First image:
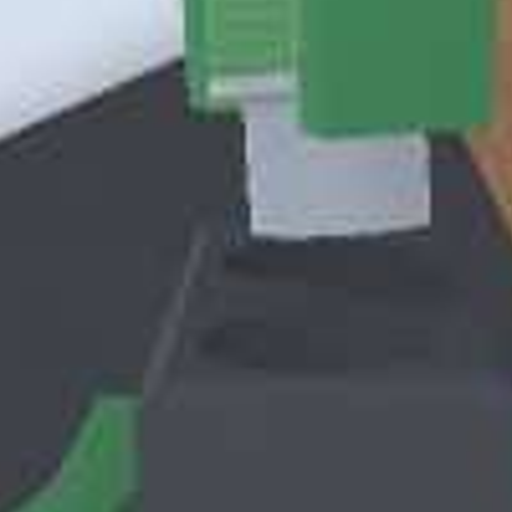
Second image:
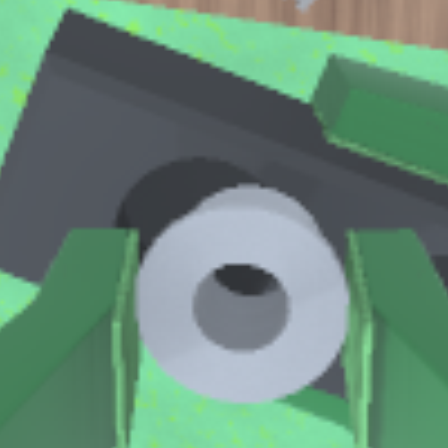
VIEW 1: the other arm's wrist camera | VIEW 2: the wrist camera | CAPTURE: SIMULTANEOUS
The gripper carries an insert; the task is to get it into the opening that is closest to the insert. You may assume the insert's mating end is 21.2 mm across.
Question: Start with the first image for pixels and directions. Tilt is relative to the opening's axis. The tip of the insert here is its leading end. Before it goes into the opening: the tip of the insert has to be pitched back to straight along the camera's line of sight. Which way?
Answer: Away from the lens
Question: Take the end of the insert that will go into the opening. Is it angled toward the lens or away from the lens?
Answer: Toward the lens
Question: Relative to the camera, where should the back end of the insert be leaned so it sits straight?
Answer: Toward the camera
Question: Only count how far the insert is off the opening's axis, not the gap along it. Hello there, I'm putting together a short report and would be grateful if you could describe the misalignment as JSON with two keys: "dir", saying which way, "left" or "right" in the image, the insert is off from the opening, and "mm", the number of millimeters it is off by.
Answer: {"dir": "right", "mm": 2.6}
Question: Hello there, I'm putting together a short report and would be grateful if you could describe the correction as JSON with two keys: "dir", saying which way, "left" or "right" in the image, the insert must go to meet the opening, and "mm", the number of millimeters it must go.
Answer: {"dir": "left", "mm": 2.6}
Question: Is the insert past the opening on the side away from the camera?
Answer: No
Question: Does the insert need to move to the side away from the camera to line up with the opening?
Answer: Yes
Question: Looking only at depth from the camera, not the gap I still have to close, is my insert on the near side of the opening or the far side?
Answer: It's on the near side.
